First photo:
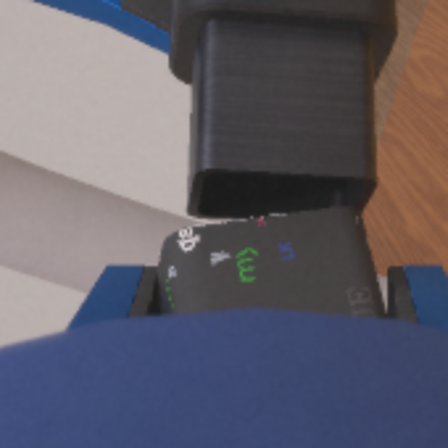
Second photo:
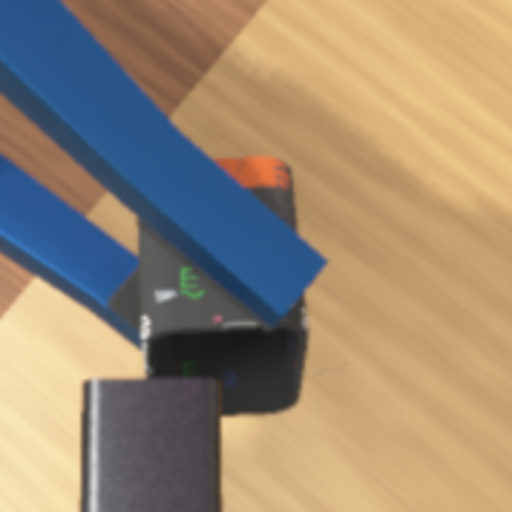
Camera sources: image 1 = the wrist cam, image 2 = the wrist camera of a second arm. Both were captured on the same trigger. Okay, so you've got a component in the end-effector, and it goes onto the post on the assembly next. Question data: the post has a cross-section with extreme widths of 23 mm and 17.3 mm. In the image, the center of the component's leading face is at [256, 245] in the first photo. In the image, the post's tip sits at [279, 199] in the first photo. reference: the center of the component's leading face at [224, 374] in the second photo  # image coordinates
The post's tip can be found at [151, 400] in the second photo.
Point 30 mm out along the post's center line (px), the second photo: [152, 187]
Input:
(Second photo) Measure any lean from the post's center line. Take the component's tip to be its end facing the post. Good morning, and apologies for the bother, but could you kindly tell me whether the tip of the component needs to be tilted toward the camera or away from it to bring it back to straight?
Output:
Away
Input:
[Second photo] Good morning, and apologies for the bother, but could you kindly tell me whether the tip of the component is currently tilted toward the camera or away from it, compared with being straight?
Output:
Toward
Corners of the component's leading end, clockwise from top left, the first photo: [164, 228], [367, 201], [335, 260], [152, 287]
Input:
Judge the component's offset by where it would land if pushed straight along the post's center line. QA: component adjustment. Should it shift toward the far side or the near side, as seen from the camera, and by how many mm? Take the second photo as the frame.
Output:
Far side, 1.5 mm
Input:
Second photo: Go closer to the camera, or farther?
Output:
Farther.
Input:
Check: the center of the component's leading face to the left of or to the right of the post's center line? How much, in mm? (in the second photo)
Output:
Right, 9.5 mm
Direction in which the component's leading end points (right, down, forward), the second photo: [0.04, 0.89, -0.46]
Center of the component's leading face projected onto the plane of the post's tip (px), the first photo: [256, 224]
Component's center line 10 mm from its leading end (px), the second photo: [219, 307]
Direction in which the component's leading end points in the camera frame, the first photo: [-0.22, -0.87, 0.44]
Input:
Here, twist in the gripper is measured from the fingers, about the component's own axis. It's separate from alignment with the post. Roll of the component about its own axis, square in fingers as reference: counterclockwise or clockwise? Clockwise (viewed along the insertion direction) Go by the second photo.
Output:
Clockwise
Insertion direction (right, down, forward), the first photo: [-0.01, -0.90, 0.44]
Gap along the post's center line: 3.1 mm
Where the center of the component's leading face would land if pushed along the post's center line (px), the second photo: [225, 397]
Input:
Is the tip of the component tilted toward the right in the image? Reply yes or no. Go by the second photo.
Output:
yes
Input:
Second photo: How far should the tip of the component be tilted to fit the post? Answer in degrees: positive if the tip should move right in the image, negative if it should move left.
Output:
-3°
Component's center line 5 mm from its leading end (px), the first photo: [263, 280]
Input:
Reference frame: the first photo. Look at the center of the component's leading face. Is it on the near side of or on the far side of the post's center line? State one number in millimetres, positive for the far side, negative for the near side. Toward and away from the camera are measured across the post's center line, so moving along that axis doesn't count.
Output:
+9.2
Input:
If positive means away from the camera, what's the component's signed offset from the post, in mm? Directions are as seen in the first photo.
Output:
+9.2 mm
